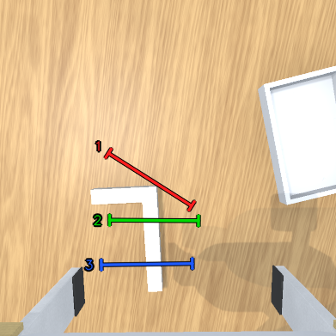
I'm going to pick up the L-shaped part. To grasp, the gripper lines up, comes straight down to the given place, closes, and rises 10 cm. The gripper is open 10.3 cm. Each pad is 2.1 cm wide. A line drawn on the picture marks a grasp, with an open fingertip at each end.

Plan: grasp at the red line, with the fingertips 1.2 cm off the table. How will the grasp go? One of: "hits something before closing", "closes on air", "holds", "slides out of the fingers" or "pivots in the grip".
slides out of the fingers
